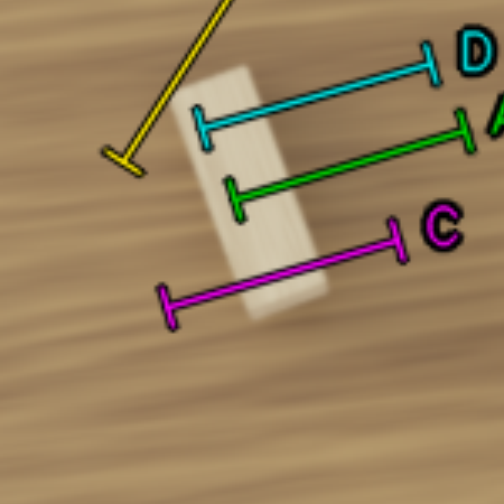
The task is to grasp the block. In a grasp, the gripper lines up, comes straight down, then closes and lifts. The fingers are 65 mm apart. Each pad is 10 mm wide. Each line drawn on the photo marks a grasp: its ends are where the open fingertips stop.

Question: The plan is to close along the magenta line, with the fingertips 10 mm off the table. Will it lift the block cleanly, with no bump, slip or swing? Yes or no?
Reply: Yes
